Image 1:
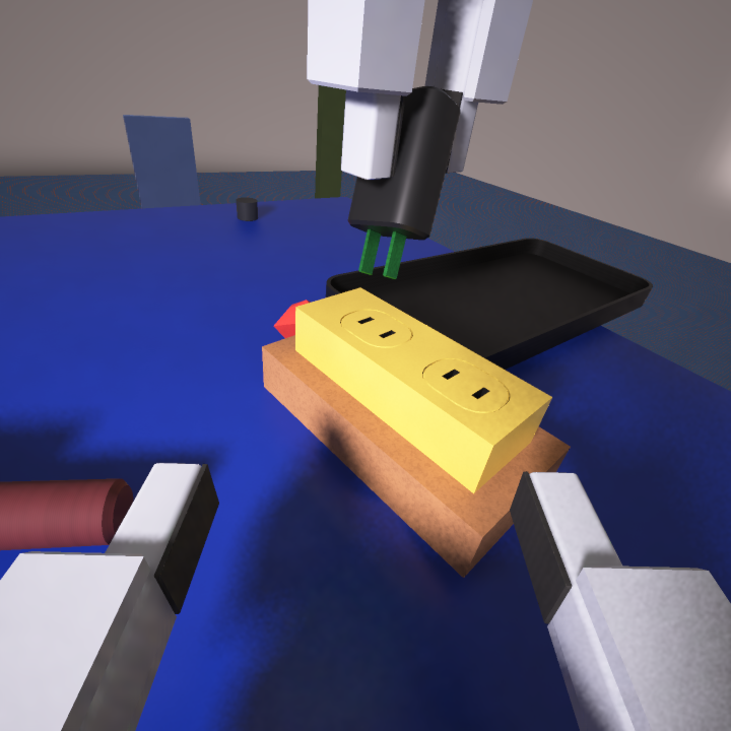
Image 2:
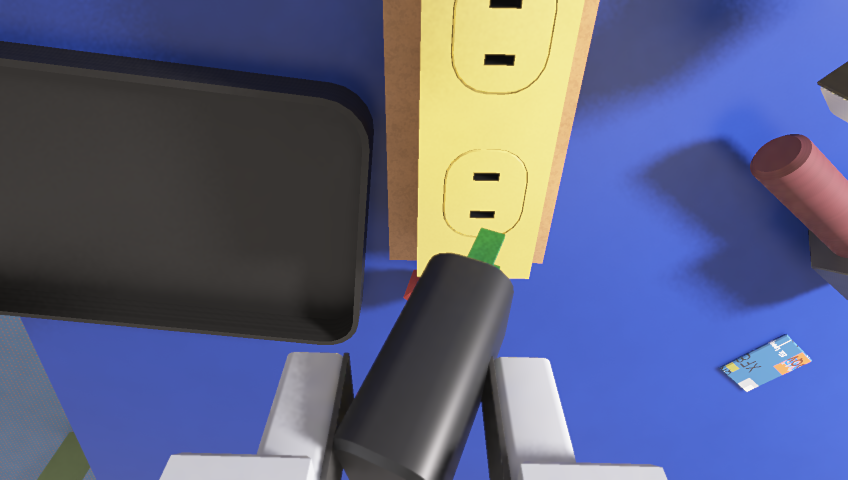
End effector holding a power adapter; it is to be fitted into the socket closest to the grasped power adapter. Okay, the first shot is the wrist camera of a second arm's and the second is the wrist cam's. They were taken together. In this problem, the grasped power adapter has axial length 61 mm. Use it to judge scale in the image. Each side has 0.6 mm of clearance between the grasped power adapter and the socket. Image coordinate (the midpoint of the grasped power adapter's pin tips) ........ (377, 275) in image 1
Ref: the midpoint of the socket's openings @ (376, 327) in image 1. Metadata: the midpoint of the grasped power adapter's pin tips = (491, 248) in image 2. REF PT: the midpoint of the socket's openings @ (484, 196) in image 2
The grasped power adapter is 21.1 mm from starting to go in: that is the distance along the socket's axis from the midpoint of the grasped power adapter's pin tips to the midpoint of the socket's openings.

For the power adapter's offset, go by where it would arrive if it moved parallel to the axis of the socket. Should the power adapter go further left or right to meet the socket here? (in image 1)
right
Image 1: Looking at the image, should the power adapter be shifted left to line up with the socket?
No
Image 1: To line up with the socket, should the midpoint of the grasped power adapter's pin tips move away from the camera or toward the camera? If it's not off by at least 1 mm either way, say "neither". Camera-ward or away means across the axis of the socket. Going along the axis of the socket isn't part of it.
Toward
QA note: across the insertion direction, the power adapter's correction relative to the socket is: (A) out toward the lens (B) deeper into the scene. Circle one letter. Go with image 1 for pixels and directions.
A
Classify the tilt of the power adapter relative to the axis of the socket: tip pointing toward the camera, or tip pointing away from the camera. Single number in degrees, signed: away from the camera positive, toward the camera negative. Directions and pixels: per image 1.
-26.1
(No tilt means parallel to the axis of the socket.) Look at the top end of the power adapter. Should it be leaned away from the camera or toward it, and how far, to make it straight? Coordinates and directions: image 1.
Toward the camera, 26.1 degrees
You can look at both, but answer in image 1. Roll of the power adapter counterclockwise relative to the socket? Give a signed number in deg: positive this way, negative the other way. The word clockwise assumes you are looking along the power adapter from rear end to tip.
0.0
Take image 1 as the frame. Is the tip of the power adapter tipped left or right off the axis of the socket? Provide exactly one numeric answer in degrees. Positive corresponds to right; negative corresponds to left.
-5.4
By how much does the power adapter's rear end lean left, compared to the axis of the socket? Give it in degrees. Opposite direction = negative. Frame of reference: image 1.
-5.4
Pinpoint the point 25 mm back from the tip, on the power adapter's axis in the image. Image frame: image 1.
(392, 208)
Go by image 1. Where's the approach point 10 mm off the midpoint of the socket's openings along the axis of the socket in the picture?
(379, 305)
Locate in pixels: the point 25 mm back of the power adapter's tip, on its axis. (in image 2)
(456, 326)
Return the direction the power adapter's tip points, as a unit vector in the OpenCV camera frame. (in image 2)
[0.40, -0.69, 0.59]
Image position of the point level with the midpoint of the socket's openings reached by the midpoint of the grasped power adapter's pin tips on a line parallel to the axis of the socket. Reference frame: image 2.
(483, 205)
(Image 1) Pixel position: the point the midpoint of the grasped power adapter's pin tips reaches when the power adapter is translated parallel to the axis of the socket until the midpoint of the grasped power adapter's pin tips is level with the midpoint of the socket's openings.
(370, 323)
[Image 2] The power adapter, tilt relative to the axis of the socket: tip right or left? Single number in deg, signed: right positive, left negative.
25.5
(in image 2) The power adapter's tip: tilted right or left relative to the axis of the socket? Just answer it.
Right
